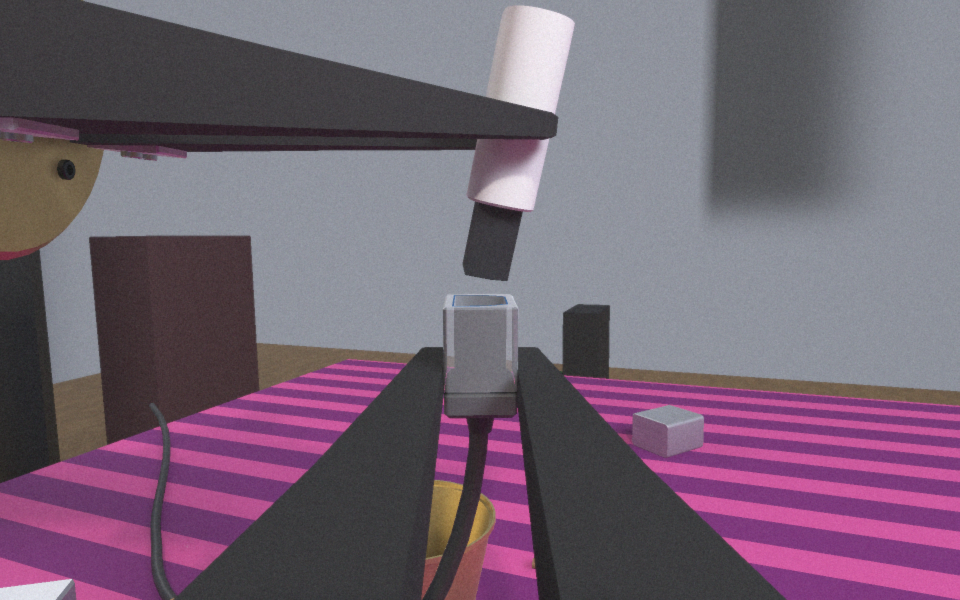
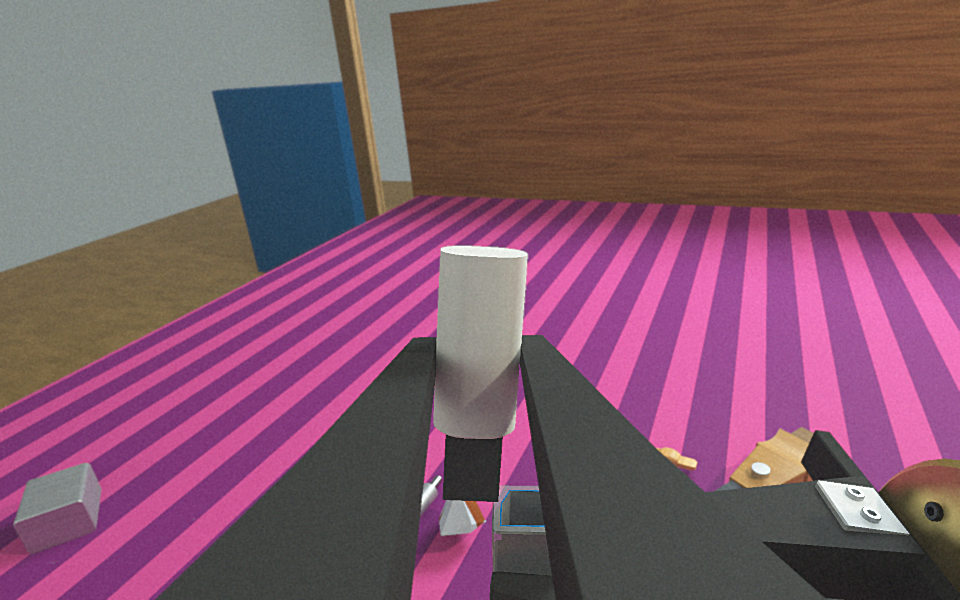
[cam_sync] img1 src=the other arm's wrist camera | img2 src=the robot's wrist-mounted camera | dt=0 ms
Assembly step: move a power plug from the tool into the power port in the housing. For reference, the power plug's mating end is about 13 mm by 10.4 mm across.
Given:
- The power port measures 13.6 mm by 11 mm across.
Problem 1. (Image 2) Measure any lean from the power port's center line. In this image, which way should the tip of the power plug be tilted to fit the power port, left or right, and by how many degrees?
Right, 4 degrees
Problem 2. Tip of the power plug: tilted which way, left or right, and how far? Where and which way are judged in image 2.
4° to the left
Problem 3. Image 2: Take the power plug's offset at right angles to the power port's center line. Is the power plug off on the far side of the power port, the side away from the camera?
Yes
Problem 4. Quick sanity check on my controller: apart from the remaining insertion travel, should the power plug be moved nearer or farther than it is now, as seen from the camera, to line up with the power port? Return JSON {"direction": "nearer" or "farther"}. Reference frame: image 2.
{"direction": "nearer"}
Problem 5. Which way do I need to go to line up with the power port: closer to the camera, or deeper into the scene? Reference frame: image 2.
Closer to the camera.
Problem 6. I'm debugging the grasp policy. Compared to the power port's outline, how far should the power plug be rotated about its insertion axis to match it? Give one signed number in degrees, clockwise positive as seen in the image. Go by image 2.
3°
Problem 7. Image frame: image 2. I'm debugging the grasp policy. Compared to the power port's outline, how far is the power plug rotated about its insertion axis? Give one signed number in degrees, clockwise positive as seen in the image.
-3°
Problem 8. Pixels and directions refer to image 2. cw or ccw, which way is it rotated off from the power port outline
ccw
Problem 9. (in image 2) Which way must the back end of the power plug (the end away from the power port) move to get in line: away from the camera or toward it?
Toward it
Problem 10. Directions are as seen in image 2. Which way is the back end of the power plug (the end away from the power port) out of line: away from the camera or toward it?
Away from the camera
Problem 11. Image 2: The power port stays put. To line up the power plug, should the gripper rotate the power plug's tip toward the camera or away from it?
Rotate the tip 12° away from the camera.
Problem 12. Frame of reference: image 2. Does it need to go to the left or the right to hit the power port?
right
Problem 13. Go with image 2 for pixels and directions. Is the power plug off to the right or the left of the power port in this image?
The left
